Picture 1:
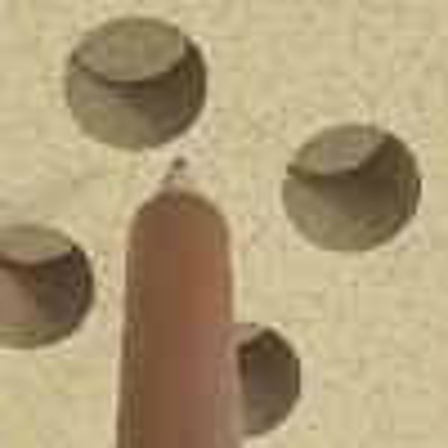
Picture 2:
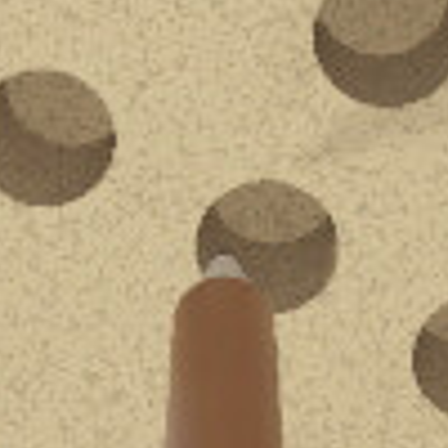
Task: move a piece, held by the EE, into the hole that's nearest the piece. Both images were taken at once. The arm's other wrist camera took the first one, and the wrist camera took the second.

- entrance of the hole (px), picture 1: (136, 84)
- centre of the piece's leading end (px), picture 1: (178, 161)
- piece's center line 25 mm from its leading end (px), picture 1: (178, 244)
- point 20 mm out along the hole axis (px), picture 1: (140, 139)
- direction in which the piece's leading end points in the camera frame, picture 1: [0.00, -0.57, 0.82]
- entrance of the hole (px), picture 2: (267, 248)
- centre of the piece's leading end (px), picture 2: (223, 251)
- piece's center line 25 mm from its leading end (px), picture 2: (223, 330)
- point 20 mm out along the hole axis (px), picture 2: (262, 304)
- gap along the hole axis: 15 mm
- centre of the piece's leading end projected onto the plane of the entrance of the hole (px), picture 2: (229, 212)
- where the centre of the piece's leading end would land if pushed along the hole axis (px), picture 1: (173, 118)
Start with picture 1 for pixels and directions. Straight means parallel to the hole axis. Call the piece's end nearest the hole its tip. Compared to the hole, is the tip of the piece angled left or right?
Right.
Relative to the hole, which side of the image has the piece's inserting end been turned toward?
Right
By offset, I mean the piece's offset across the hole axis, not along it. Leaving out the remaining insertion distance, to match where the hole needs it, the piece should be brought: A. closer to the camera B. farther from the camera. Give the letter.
A
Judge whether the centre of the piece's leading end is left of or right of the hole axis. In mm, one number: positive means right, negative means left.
4
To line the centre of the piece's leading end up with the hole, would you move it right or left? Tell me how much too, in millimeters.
4 mm left
